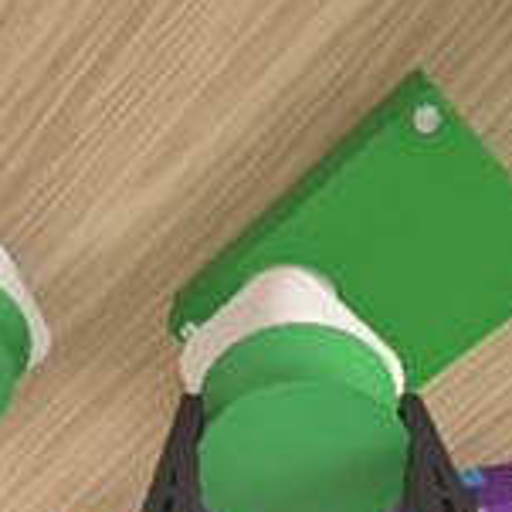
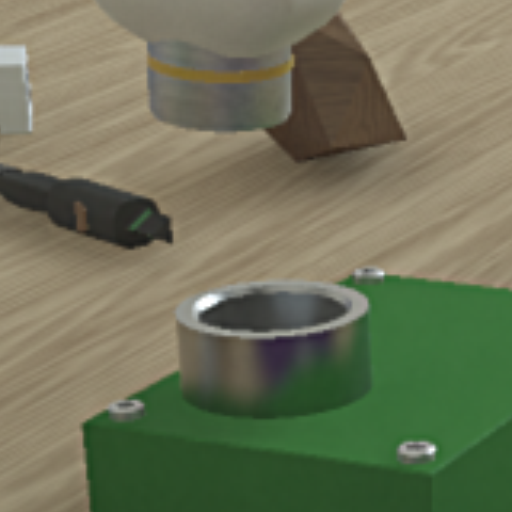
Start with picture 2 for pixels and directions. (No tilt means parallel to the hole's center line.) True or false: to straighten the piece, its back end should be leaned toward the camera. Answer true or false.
false
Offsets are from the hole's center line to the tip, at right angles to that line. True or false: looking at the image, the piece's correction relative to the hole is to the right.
True
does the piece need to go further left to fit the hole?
no
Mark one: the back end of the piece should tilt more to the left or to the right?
left
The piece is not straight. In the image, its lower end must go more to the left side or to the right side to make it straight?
right
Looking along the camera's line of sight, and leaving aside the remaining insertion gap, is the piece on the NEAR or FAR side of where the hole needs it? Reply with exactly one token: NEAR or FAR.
FAR
